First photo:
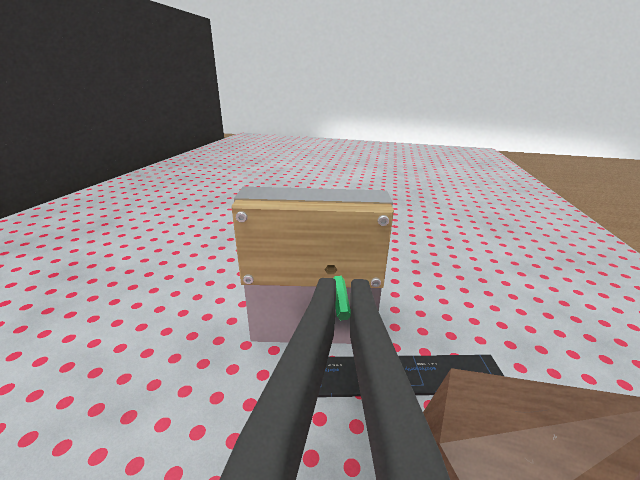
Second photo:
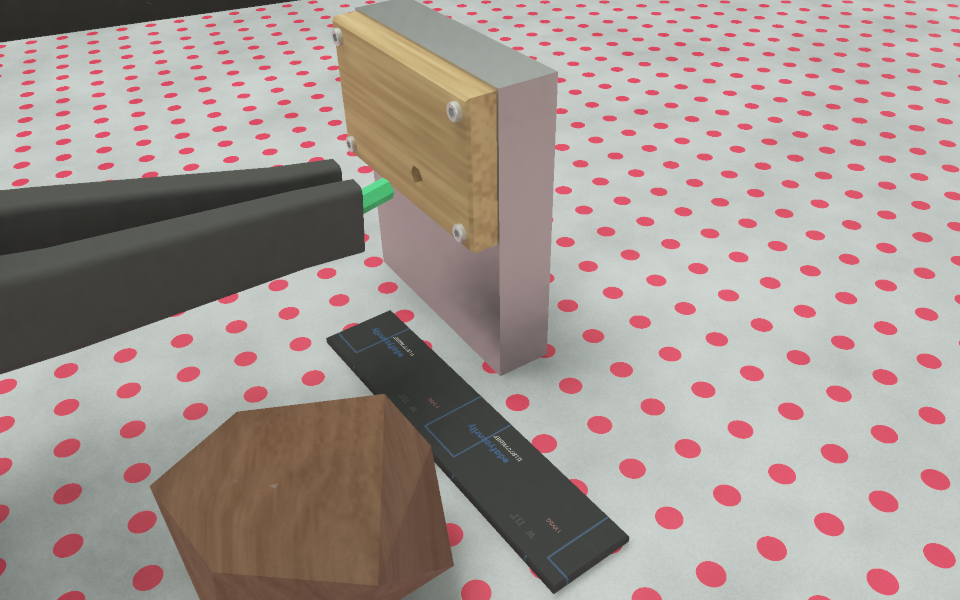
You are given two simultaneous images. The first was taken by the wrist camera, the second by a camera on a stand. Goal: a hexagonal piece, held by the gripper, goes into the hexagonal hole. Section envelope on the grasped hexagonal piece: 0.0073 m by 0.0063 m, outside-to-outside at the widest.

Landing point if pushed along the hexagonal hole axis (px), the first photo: (337, 267)
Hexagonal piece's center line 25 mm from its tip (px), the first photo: (343, 314)

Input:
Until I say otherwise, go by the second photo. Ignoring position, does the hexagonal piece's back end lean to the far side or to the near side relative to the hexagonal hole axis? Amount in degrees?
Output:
Near side, 1°
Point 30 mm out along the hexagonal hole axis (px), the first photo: (331, 302)
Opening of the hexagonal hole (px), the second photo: (416, 176)

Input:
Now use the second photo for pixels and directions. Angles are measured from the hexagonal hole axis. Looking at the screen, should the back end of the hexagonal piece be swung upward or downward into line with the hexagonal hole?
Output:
upward
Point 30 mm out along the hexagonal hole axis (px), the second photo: (334, 203)

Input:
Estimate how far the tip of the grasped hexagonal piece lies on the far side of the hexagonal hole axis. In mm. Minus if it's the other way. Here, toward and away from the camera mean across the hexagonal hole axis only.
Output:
-4
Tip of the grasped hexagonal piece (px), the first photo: (337, 279)
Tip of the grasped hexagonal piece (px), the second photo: (388, 187)
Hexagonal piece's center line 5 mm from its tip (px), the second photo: (375, 194)
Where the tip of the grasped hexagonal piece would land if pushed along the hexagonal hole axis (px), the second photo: (422, 176)
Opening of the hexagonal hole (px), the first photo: (330, 269)

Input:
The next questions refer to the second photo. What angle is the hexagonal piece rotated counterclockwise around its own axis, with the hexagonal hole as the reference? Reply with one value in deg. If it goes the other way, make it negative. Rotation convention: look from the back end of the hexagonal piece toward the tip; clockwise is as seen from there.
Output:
2

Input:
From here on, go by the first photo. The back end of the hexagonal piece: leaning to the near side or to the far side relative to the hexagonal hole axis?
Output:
Far side
